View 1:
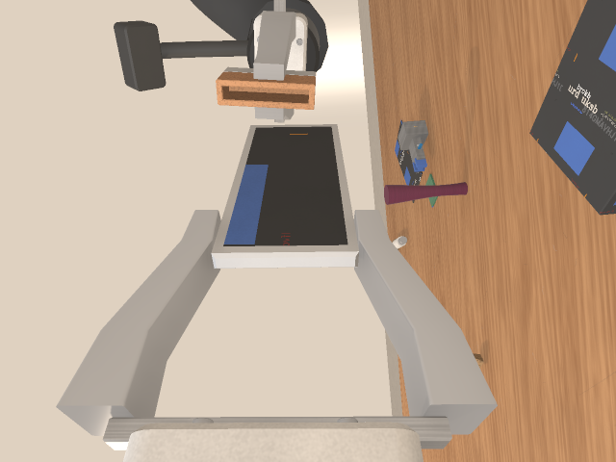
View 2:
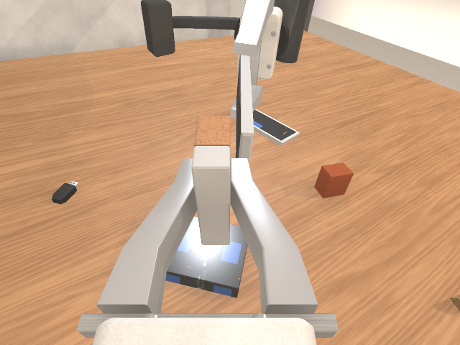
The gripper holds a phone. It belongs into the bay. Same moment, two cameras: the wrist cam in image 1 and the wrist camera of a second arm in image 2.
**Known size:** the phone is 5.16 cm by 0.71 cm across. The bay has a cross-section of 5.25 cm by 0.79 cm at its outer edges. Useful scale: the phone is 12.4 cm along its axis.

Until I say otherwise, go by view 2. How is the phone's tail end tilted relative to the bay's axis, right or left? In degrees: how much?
1 degree right
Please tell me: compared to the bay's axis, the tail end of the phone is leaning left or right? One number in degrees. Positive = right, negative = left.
1
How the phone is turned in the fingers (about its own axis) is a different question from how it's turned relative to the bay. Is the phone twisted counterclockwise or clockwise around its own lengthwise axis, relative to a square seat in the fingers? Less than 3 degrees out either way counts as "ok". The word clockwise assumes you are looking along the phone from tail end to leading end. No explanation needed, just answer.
ok
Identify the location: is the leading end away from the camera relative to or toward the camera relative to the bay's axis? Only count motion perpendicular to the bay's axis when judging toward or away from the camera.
away
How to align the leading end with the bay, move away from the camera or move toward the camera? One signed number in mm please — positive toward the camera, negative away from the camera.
18.5
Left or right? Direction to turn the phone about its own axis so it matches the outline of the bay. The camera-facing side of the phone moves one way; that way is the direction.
left
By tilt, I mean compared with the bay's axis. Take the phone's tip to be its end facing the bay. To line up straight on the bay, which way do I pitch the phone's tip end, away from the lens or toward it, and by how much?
Away from the lens, 2°
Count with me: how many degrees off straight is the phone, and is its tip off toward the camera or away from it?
2 degrees, toward the camera.
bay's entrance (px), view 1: [265, 95]
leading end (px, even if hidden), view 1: [294, 129]
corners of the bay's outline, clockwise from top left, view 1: [222, 86], [309, 90], [308, 103], [223, 99]
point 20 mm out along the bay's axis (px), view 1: [261, 105]
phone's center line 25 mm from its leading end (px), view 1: [293, 146]
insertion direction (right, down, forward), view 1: [0.03, -0.56, 0.83]
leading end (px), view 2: [243, 167]
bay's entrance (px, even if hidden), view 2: [215, 161]
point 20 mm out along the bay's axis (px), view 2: [217, 137]
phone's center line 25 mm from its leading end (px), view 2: [243, 141]
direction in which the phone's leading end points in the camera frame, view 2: [-0.02, 0.70, -0.71]
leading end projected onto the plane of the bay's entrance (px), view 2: [244, 183]
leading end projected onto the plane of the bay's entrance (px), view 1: [295, 122]
